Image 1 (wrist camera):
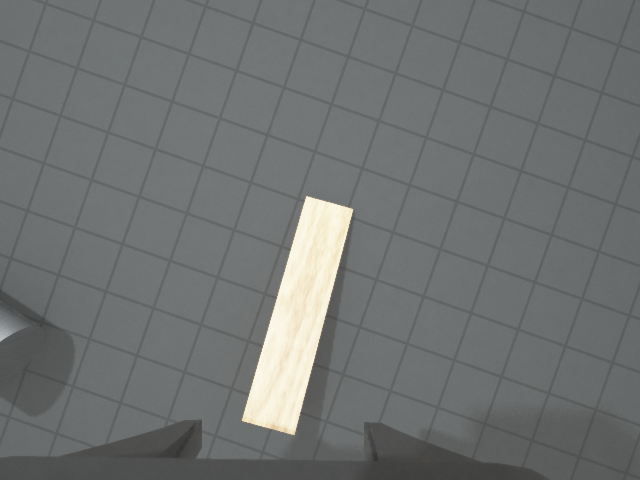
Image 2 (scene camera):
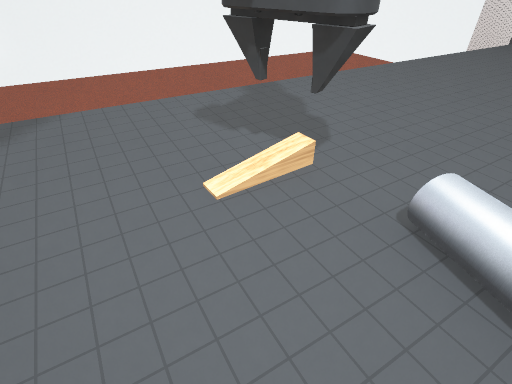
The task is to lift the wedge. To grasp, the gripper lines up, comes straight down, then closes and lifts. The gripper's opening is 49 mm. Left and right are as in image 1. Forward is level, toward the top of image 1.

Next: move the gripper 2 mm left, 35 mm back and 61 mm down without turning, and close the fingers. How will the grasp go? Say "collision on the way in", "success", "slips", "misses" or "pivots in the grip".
misses
